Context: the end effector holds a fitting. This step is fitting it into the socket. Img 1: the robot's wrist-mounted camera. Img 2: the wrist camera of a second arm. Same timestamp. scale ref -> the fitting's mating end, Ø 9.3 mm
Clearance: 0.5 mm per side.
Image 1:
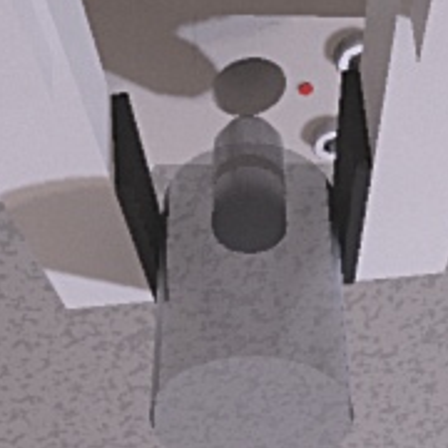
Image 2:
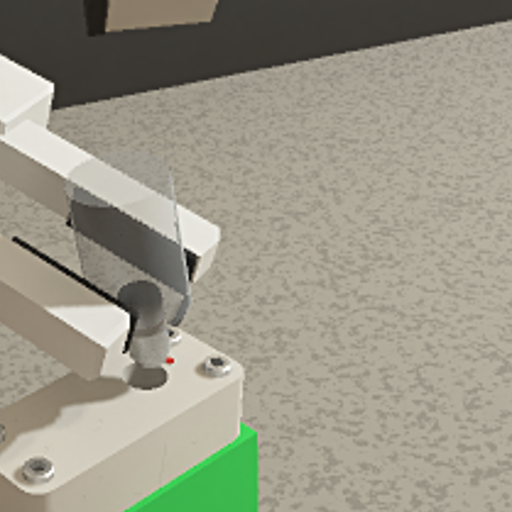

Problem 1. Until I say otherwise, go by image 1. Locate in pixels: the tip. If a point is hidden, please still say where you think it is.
(248, 134)

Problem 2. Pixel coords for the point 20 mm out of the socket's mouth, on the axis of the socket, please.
(273, 198)

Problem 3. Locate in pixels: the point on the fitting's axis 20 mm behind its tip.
(249, 240)

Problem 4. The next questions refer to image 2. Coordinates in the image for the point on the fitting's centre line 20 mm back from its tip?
(137, 285)

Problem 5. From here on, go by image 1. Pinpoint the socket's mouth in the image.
(248, 87)

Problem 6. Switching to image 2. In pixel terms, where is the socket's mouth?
(144, 375)

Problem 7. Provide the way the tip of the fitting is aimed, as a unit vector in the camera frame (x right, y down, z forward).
[0.22, 0.86, 0.46]

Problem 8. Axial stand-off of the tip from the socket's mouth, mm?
6.2 mm

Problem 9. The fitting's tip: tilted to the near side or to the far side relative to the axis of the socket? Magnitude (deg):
4° to the far side

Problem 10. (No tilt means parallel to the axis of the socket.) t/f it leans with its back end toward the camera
true

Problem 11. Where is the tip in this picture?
(151, 358)

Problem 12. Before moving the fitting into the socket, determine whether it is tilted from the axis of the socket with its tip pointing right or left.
Right

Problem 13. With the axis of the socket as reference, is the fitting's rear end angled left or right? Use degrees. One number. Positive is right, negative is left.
-10

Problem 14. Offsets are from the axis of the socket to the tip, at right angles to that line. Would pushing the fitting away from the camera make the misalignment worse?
No

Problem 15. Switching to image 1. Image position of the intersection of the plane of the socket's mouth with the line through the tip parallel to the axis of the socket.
(241, 101)

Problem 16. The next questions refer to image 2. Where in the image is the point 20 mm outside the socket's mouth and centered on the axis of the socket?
(146, 300)

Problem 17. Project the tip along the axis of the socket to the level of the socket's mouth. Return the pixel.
(150, 381)
